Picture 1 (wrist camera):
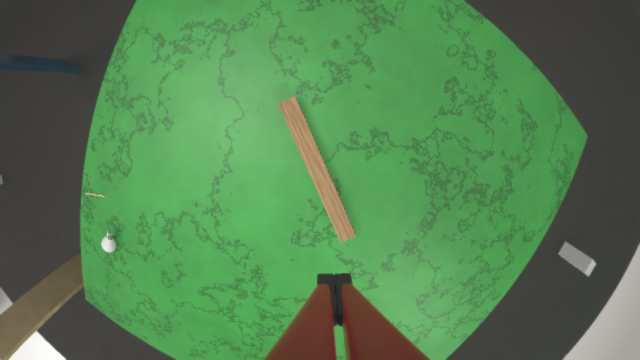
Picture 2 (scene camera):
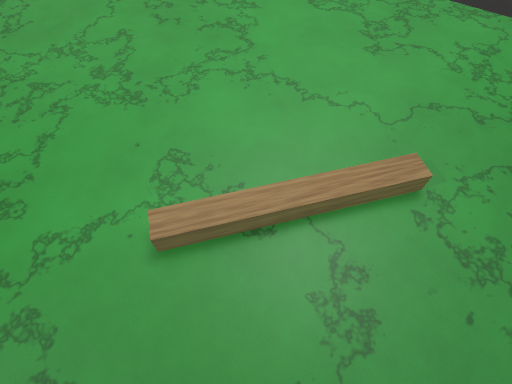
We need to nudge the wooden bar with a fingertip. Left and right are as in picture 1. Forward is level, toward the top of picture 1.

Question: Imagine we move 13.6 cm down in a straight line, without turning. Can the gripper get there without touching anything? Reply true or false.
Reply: true
